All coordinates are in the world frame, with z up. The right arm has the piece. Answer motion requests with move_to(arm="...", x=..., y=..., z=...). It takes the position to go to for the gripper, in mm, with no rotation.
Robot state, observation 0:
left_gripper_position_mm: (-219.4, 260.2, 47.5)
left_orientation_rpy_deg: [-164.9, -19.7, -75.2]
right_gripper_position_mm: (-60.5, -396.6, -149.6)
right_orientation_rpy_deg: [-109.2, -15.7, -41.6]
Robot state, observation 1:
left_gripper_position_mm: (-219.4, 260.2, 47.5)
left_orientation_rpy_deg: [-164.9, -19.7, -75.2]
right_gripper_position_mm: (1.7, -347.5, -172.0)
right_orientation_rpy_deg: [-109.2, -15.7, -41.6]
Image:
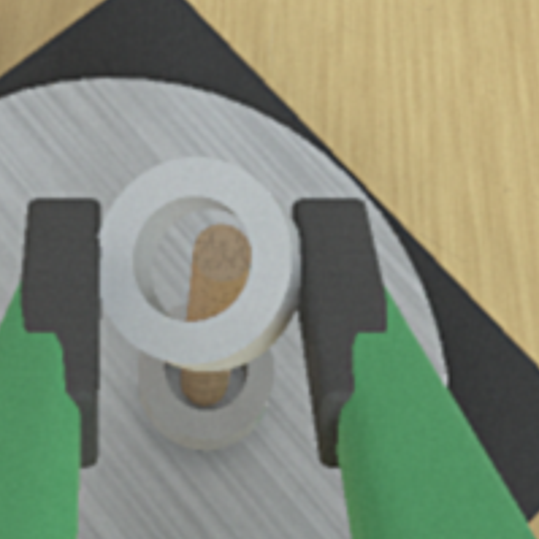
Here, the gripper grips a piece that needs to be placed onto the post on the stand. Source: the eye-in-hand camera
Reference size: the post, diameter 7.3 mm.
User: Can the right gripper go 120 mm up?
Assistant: move_to(arm="right", x=1.7, y=-347.5, z=-52.0)
